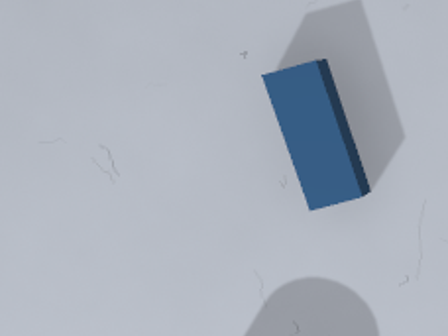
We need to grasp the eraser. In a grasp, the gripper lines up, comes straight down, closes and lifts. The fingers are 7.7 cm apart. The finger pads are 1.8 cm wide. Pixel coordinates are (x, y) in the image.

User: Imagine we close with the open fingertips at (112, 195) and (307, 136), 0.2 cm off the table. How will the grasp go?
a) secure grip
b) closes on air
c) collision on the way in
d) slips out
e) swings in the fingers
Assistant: c
